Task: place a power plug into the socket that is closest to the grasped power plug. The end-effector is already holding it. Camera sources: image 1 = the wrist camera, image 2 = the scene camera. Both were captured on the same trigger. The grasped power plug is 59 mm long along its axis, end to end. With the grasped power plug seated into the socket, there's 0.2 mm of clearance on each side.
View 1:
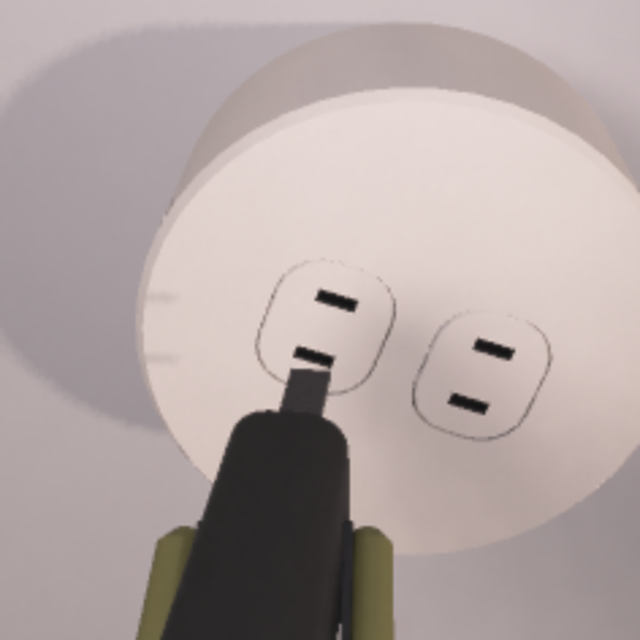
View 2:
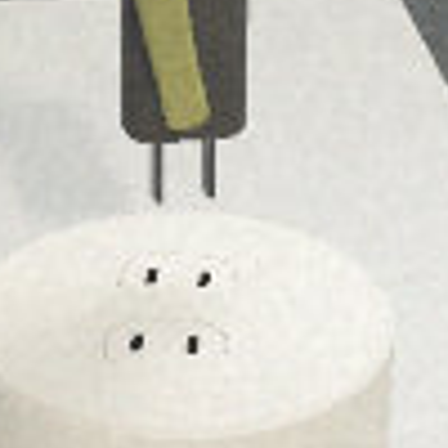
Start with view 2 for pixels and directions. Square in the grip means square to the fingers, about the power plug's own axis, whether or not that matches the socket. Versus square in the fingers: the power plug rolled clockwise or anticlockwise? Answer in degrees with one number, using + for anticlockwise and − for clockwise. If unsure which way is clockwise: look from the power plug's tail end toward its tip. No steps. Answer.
0

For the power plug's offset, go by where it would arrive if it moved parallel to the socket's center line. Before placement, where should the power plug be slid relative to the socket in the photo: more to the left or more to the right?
It should be slid more to the left.

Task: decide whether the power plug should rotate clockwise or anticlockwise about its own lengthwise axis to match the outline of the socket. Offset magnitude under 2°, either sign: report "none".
clockwise

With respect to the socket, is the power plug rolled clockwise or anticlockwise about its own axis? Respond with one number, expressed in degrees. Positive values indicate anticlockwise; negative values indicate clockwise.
+20

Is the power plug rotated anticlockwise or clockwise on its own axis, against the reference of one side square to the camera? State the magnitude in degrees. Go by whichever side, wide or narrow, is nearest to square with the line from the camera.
Hard to tell from this view: somewhere between 3° clockwise and 32° anticlockwise. I'd look again from closer, or from another side.

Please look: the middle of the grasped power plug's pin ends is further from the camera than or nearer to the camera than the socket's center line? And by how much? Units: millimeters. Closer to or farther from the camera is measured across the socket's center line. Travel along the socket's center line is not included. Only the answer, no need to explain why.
1 mm further

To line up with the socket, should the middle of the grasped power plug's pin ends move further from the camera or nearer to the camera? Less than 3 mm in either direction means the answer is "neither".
neither

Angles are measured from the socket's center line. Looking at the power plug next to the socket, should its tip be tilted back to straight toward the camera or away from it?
Its tip should be tilted back away from the camera.

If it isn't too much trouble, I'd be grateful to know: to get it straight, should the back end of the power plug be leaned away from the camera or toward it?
Toward

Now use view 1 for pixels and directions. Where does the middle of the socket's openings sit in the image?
(325, 329)

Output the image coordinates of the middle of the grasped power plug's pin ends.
(311, 406)

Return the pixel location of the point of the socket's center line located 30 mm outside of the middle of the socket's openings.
(313, 459)

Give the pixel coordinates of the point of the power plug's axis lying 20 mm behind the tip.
(288, 508)

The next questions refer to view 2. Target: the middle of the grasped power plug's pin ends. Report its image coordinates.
(182, 198)

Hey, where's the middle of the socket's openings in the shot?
(177, 277)

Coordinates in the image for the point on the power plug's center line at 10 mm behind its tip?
(182, 158)

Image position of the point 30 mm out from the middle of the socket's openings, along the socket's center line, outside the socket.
(177, 165)

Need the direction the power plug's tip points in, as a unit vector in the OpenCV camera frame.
[-0.01, 0.96, 0.29]

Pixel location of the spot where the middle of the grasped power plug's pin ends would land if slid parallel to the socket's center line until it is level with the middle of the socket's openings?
(182, 274)

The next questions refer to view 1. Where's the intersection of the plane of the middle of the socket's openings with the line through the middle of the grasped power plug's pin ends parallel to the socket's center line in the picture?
(320, 322)

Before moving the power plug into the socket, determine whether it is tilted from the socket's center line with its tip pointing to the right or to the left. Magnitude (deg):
5° right

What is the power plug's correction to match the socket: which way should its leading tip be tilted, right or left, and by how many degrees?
Left, 5 degrees

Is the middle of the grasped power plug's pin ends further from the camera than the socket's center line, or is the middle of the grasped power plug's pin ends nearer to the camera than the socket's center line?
nearer
